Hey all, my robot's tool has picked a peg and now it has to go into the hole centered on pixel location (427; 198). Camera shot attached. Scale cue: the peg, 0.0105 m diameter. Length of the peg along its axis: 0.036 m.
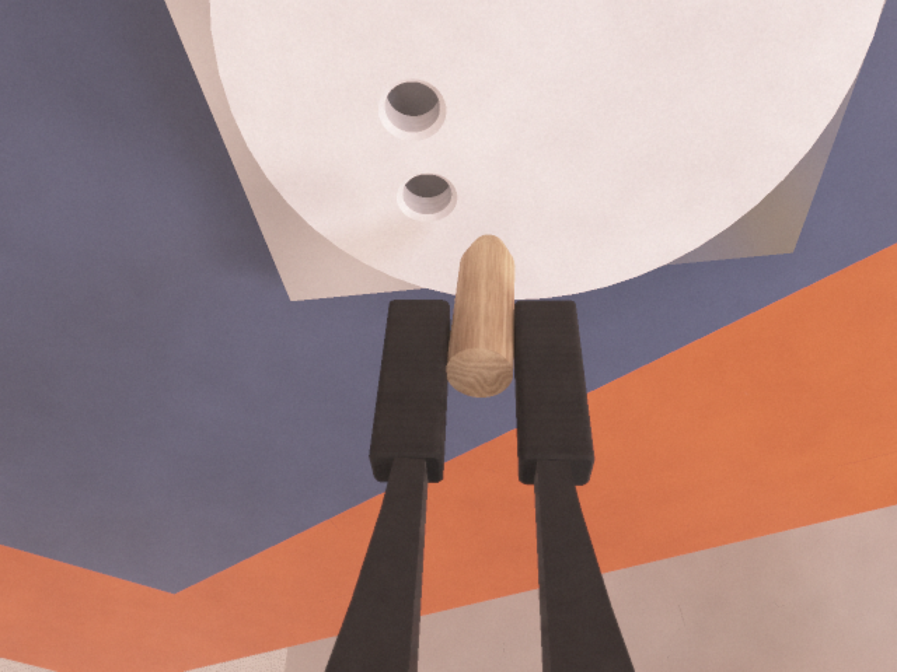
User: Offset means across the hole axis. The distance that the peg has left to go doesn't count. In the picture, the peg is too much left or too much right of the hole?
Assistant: Too much right

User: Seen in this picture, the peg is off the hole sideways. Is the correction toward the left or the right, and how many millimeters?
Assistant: Toward the left, 12 mm

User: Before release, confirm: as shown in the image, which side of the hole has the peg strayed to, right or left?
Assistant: Right

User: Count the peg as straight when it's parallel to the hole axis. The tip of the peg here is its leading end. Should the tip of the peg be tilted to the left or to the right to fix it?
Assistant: The tip should be tilted to the left.

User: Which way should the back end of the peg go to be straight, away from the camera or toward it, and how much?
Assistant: Away from the camera, 9 degrees.
